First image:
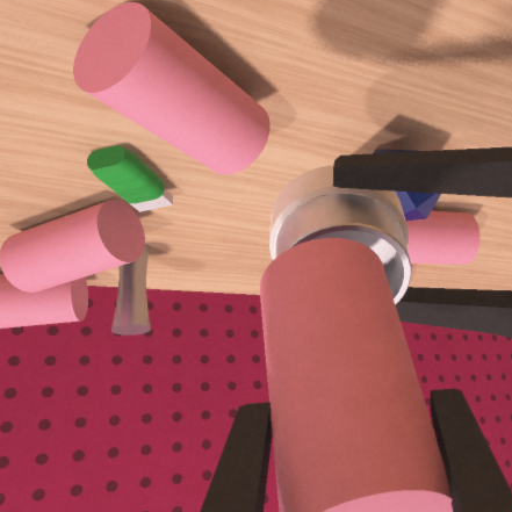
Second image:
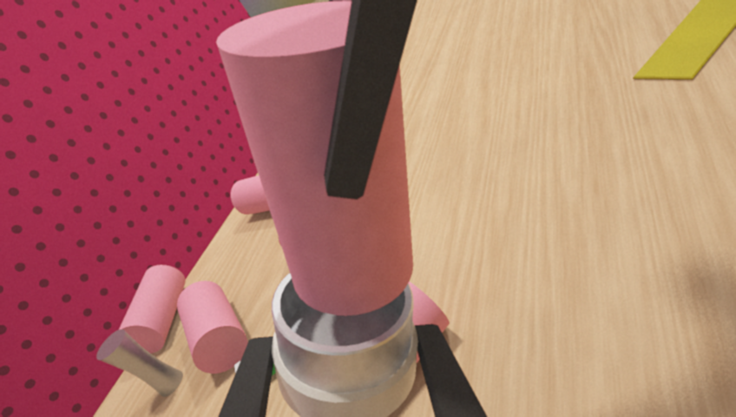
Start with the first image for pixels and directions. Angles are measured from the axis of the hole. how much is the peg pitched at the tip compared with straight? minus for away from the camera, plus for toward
+7°
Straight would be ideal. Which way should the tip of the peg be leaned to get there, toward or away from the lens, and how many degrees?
Away from the lens, 7°
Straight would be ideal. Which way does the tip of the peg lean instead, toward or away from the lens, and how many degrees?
Toward the lens, 7°
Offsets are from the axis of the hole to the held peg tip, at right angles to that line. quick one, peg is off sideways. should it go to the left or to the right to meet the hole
to the right
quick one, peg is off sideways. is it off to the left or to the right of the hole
to the left
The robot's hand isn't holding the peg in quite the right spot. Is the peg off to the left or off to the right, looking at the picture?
It's off to the left.
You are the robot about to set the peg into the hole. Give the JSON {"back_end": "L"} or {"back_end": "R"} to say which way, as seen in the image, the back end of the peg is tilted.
{"back_end": "R"}
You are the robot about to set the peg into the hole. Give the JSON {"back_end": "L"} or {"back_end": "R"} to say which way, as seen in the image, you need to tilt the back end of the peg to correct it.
{"back_end": "L"}
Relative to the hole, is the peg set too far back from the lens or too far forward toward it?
Too far forward toward the lens, 3.1 mm.
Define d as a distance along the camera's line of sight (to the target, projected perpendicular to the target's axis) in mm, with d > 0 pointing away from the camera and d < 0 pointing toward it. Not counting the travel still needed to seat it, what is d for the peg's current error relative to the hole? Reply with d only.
-3.1
